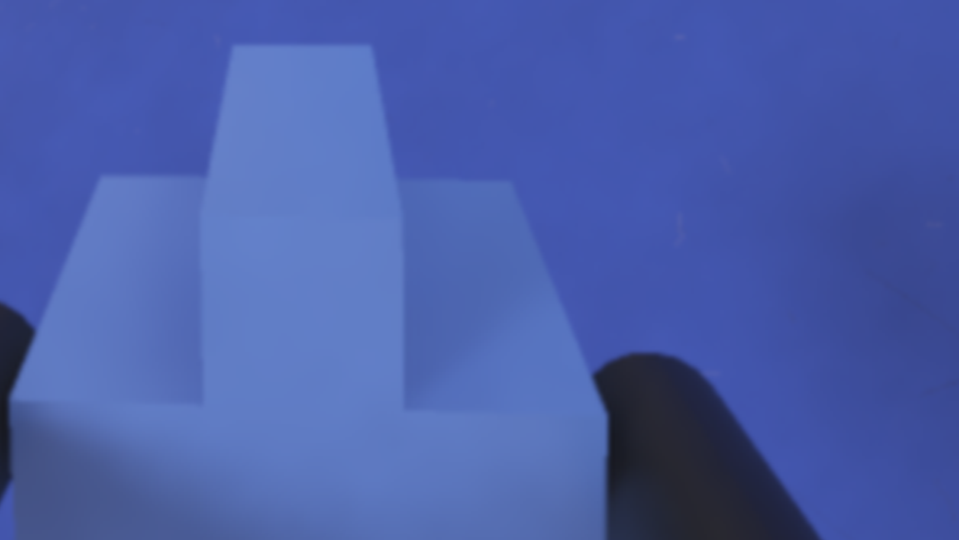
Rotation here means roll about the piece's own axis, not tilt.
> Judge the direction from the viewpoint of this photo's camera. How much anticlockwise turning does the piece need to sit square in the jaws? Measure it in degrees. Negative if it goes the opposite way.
-3
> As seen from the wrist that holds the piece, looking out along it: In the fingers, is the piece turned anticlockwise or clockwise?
anticlockwise
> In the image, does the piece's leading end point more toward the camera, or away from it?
away
